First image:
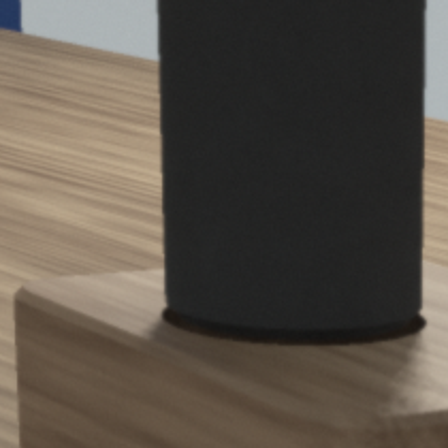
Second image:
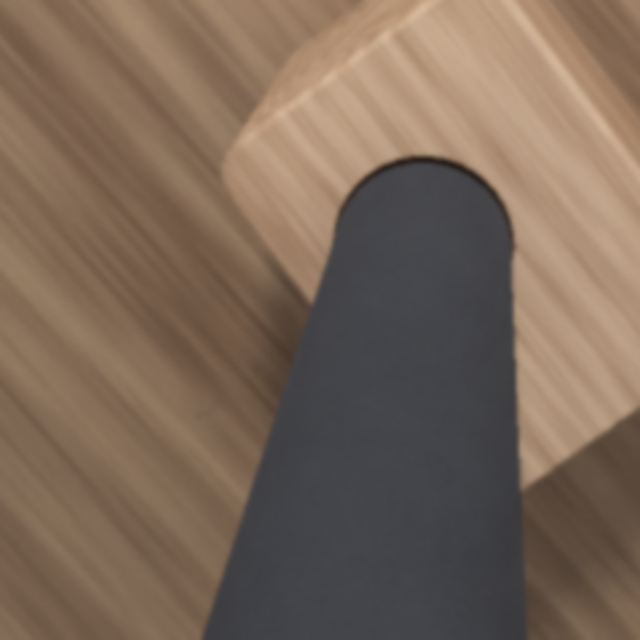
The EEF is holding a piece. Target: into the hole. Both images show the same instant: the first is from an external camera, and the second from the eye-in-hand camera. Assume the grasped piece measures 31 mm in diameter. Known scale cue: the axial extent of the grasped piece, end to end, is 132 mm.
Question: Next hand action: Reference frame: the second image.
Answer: It's lined up and straight, so push it straight in.
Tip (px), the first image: (295,315)
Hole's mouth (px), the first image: (295,317)
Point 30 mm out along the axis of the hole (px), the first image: (296,69)
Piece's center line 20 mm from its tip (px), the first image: (294,152)
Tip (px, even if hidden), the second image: (423,246)
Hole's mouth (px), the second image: (423,244)
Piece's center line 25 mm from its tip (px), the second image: (414,310)
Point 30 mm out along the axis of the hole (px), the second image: (413,323)
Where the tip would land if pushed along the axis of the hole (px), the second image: (423,246)
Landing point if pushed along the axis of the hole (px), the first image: (295,317)
